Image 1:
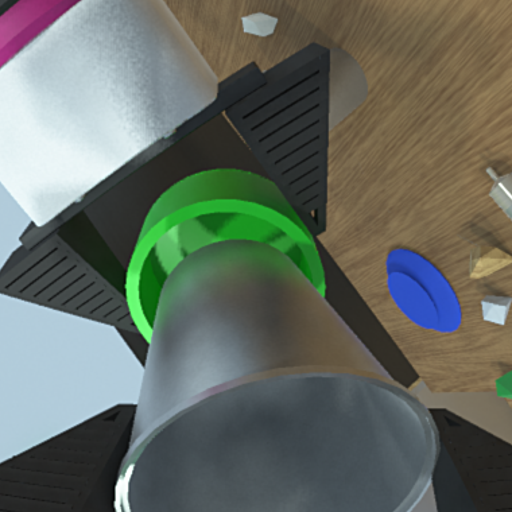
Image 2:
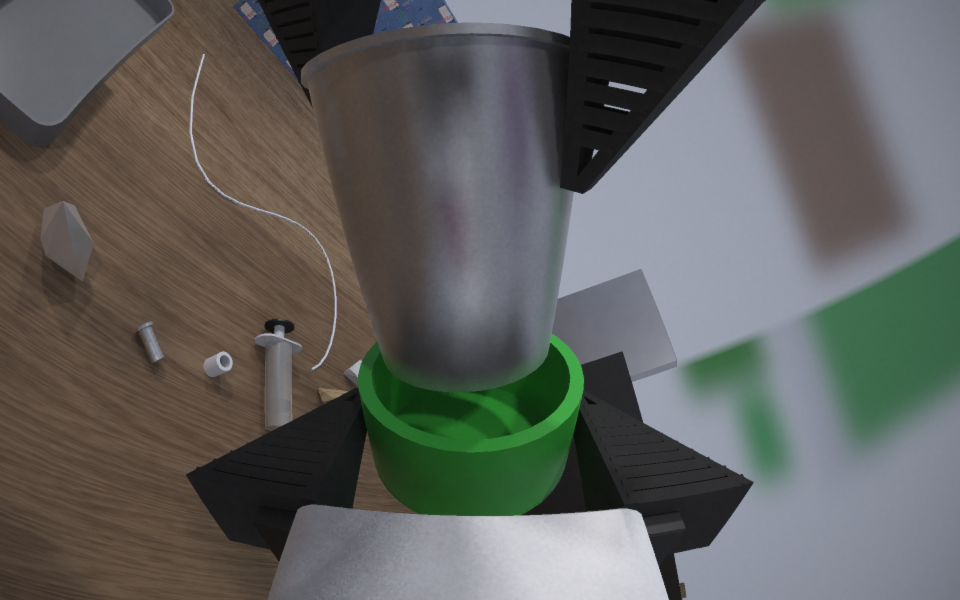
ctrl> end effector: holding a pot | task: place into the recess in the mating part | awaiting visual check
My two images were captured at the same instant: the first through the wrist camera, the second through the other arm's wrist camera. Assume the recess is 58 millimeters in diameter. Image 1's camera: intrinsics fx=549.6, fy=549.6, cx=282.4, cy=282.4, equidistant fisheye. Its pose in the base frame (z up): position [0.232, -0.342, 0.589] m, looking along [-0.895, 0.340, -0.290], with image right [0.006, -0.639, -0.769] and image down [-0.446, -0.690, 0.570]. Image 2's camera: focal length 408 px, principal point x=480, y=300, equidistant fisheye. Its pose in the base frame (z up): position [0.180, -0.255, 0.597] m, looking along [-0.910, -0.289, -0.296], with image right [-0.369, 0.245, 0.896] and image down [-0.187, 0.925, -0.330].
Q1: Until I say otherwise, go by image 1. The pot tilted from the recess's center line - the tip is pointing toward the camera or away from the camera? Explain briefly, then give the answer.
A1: Tip at x=233, y=305
50 mm back along its center line: x=261, y=414
If it were straight, that would be at x=237, y=409
The difference has a component of 7.3 px away from the camera
At about 3.01 px/mm, that's 7.3 / 3.01 = 2.4 mm
Its tail end leans asin(2.4 / 50) = 3° that way, so its tip points toward the camera
Final answer: Toward
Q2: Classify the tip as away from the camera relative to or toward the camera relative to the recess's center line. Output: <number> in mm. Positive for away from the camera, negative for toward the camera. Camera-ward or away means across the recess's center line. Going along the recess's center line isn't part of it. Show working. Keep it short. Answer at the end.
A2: Image 1: tip at x=233, y=305, recess at x=225, y=294
Image 2: tip at x=465, y=345, recess at x=471, y=367
Let g be the gap along the axis, d the offset away from image 1's camera, and s the offset to the right in image 1
s ≈ 2.5 mm
In image 1 it looks 3.7 mm out along the axis: 0.49 g + 0.87 d - 0.01 s = 3.7
In image 2 it looks 6.1 mm out along the axis: 0.8 g + 0.5 d + 0.33 s = 6.1
Solving: g = 6.0 mm, d = 0.9 mm
Final answer: 0.9
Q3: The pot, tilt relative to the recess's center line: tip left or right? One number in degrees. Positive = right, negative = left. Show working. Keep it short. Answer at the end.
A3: Tip at x=233, y=305
50 mm back along its center line: x=261, y=414
If it were straight, that would be at x=237, y=409
The difference has a component of 24.3 px right
At about 4.06 px/mm, that's 24.3 / 4.06 = 6.0 mm
Its tail end leans asin(6.0 / 50) = 7° that way, so its tip points left
Final answer: -7
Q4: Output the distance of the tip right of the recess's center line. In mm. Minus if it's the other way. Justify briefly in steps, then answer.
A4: Tip at x=233, y=305, recess at x=225, y=294
Gap along the axis ≈ 6.1 mm
Pushed straight in, it lands at x=233, y=296
Its miss has a component of 7.6 px right
Scale that way ≈ 3.03 px/mm
Offset = 7.6 / 3.03 = 2.5 mm
Final answer: 2.5
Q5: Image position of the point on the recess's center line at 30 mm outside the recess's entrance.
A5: x=226, y=346
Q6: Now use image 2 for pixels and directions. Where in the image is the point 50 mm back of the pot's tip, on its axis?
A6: x=453, y=167
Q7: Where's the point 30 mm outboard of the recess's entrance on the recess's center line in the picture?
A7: x=472, y=272
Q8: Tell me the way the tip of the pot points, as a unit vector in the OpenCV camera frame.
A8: [0.05, 0.93, 0.36]
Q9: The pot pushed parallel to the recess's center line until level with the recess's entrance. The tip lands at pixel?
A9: x=465, y=362
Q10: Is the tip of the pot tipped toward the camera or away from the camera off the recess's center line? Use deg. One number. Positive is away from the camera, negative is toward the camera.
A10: -6
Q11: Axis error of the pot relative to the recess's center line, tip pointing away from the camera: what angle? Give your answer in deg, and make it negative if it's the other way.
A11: -6
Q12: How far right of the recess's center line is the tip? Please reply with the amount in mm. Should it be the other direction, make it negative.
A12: -1.6
